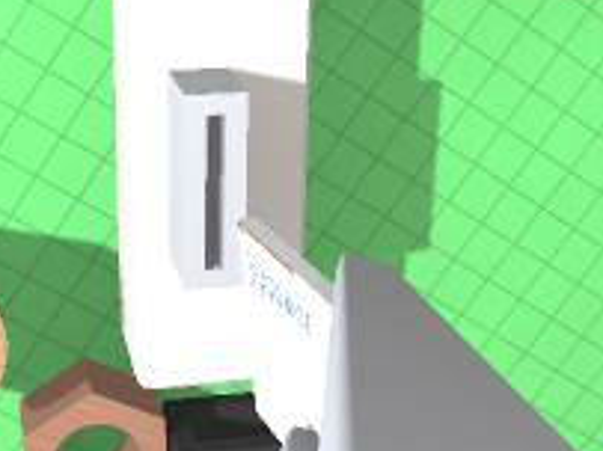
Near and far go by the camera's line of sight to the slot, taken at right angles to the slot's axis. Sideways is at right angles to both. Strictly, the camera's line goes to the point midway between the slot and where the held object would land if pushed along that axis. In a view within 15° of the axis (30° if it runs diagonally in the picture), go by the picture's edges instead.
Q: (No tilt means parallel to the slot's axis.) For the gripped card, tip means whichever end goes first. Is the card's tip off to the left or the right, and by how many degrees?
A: The left, 8°
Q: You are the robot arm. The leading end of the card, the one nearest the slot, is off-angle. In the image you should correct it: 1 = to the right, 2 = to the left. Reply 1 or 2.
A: 1
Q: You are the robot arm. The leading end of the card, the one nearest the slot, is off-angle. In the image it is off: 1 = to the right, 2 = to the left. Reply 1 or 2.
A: 2
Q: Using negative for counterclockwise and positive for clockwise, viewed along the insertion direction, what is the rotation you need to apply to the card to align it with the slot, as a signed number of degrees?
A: +6°
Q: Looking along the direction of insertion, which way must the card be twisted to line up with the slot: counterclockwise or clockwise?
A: clockwise
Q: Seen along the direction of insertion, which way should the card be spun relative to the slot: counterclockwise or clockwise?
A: It should be spun clockwise.
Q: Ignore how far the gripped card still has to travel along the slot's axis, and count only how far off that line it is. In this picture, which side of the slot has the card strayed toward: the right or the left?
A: It has strayed toward the left.
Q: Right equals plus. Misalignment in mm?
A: -3.1 mm
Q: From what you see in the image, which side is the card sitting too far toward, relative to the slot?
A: The left
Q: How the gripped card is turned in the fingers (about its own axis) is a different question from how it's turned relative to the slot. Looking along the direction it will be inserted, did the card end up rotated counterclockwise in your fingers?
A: Yes
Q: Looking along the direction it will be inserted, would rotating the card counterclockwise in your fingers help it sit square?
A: No
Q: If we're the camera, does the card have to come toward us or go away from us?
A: away from us
